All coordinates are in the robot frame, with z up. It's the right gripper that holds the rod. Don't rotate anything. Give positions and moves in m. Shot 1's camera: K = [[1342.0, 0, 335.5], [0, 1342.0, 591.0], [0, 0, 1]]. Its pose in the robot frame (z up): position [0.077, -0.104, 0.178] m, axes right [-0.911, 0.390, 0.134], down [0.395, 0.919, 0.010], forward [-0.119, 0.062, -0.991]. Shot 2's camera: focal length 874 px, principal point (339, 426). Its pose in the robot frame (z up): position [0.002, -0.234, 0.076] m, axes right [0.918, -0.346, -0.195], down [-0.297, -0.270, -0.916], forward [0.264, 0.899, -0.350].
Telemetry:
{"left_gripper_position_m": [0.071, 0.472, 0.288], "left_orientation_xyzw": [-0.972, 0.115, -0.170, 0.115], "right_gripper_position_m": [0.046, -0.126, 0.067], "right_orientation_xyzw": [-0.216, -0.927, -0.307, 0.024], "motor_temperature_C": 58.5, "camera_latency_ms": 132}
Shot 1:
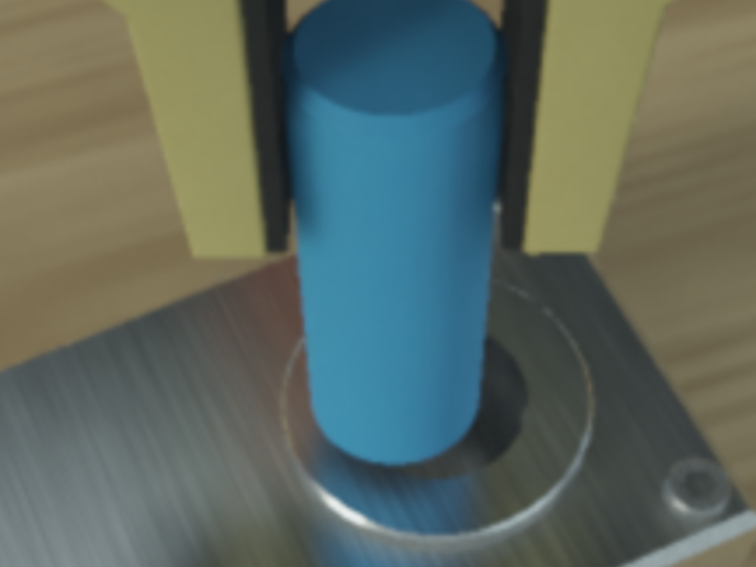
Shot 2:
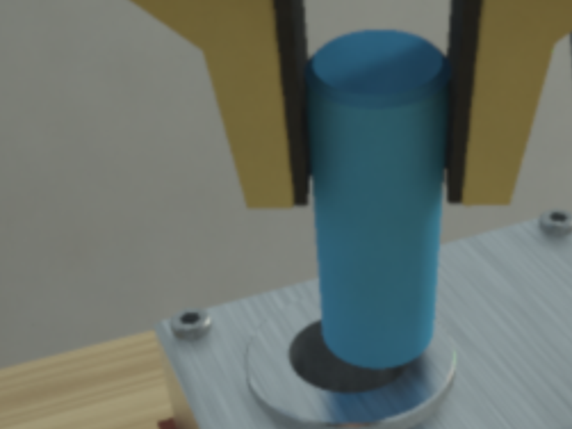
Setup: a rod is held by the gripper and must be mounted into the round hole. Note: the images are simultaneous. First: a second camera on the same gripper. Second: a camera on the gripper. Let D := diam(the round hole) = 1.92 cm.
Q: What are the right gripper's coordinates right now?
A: [0.046, -0.126, 0.067]
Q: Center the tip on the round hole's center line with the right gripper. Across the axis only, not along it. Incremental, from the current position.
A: [-0.005, 0.000, 0.000]
